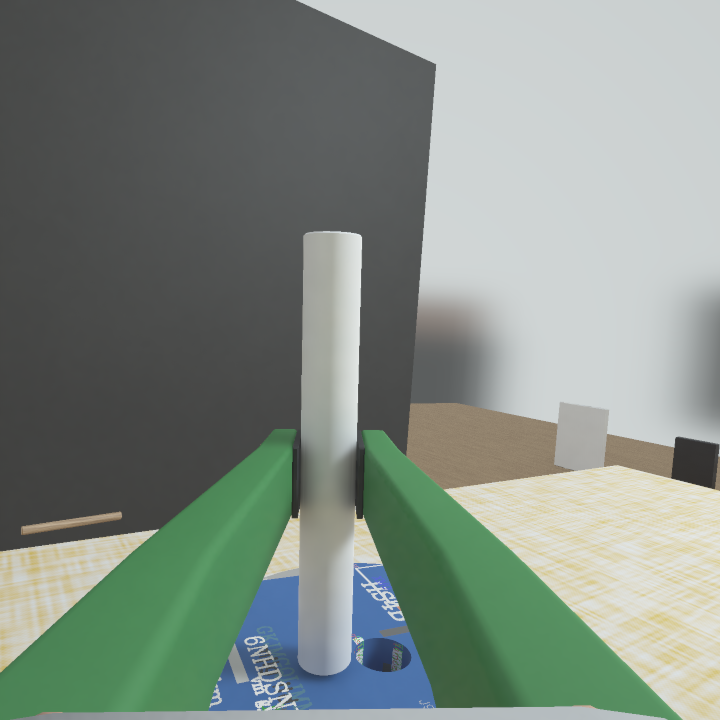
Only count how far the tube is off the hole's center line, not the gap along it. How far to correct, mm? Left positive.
-15.9 mm
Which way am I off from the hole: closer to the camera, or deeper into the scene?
Closer to the camera.
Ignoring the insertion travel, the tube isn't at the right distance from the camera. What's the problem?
It's too close to the camera.
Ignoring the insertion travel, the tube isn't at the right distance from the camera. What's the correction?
Move it farther from the camera.
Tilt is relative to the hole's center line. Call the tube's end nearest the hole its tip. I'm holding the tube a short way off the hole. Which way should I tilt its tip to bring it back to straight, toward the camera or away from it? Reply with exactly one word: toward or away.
toward
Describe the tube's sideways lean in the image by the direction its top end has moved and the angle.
Left, 2°
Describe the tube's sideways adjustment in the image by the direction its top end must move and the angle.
Right, 2°
